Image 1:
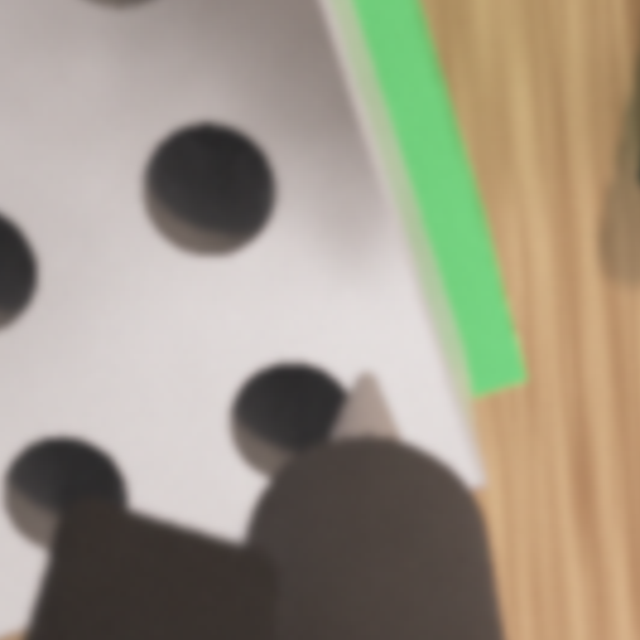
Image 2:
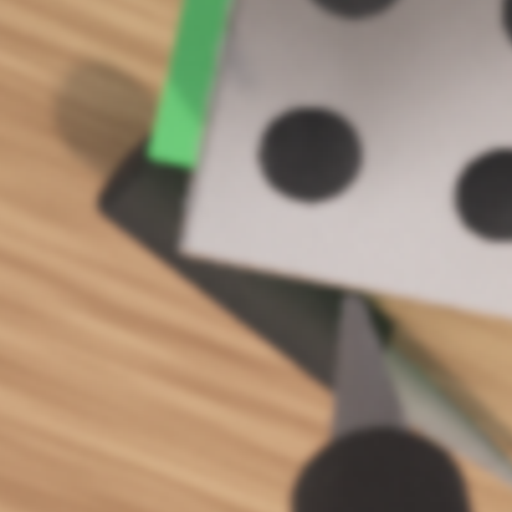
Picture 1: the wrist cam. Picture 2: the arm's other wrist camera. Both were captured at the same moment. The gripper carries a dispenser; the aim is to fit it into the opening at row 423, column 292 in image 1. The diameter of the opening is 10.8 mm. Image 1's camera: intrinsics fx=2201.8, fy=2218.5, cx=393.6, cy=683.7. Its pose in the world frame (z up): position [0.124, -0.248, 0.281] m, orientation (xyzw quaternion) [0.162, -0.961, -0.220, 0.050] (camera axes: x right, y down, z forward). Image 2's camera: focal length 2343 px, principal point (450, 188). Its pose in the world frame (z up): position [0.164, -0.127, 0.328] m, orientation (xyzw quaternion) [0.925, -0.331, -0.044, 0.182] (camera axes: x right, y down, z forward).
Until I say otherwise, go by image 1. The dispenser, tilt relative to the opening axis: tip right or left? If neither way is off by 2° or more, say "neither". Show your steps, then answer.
Tip at (366, 382)
30 mm back along its center line: (366, 507)
If it were straight, that would be at (372, 532)
The difference has a component of 6.5 px left
At about 15.75 px/mm, that's 6.5 / 15.75 = 0.4 mm
Its tail end leans asin(0.4 / 30) = 1° that way, so its tip points right
=> neither
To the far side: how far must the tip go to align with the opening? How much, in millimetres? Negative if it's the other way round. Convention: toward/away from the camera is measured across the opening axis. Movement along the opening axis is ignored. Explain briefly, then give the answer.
Image 1: tip at (366, 382), opening at (292, 423)
Image 2: tip at (352, 302), opening at (310, 155)
Let g be the gap along the axis, d the offset away from image 1's camera, and s the offset to the right in image 1
s ≈ 5.9 mm
In image 1 it looks -3.3 mm out along the axis: 0.33 g + 0.94 d - 0.04 s = -3.3
In image 2 it looks 14.2 mm out along the axis: 0.35 g - 0.45 d + 0.82 s = 14.2
Solving: g = 15.5 mm, d = -8.7 mm
=> 8.7
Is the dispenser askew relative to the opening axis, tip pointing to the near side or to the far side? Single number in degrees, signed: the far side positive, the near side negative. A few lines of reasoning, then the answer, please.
Tip at (366, 382)
30 mm back along its center line: (366, 507)
If it were straight, that would be at (372, 532)
The difference has a component of 25.1 px to the near side
At about 14.78 px/mm, that's 25.1 / 14.78 = 1.7 mm
Its tail end leans asin(1.7 / 30) = 3° that way, so its tip points to the far side
=> 3
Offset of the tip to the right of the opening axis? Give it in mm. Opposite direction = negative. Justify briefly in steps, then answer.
Tip at (366, 382), opening at (292, 423)
Gap along the axis ≈ 15.6 mm
Pushed straight in, it lands at (364, 322)
Its miss has a component of 70.5 px right
Scale that way ≈ 12.04 px/mm
Offset = 70.5 / 12.04 = 5.9 mm
=> 5.9
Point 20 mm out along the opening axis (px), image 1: (288, 511)
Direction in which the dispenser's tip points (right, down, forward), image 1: [-0.01, -0.39, 0.92]
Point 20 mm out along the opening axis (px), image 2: (306, 229)
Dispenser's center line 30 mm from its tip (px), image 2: (372, 451)
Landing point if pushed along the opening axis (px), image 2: (352, 241)
